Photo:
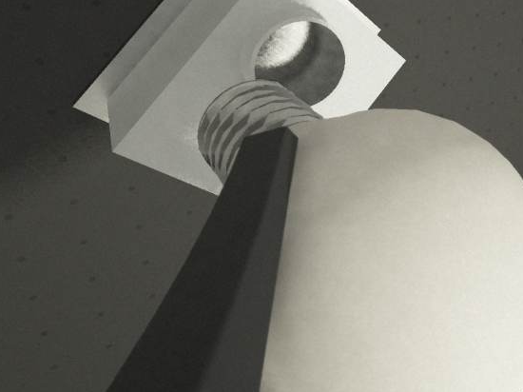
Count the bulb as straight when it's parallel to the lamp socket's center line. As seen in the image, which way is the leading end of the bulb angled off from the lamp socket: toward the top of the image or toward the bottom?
top
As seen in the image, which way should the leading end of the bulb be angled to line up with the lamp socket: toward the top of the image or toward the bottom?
bottom
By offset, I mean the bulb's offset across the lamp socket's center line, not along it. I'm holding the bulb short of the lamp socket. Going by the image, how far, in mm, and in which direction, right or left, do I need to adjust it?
20.8 mm, right
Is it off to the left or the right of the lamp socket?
left
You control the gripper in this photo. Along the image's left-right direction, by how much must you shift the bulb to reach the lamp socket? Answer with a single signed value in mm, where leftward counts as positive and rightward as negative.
-20.8 mm
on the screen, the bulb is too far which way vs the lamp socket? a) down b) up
a
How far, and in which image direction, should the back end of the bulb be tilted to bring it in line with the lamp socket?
8° to the left
